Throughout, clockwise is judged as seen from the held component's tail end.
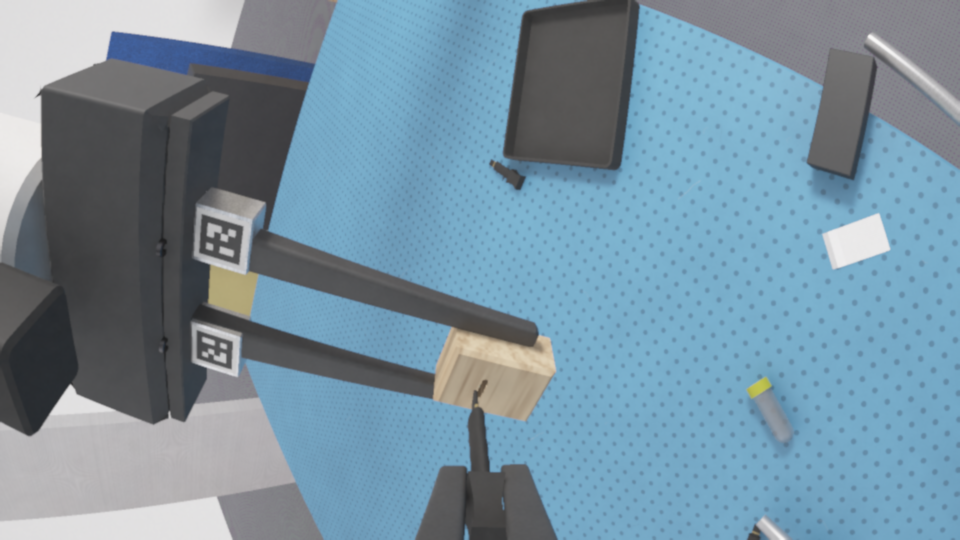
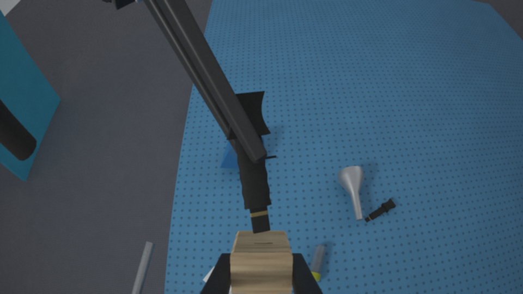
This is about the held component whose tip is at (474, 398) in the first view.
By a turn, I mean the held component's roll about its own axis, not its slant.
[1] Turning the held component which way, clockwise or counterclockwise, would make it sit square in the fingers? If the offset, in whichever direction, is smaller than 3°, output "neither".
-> counterclockwise
